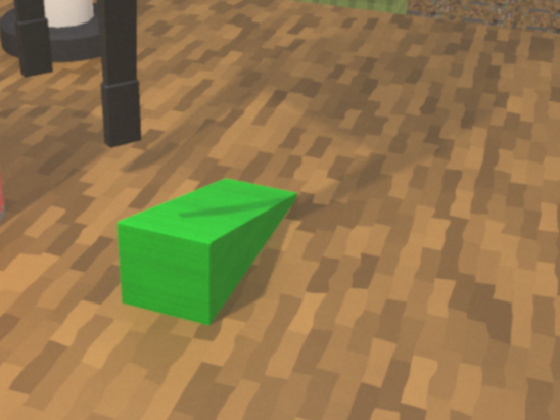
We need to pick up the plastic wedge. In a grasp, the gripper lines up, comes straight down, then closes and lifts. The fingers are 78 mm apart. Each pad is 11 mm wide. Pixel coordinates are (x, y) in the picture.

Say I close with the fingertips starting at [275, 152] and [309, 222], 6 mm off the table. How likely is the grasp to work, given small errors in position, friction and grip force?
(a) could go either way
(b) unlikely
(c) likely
b
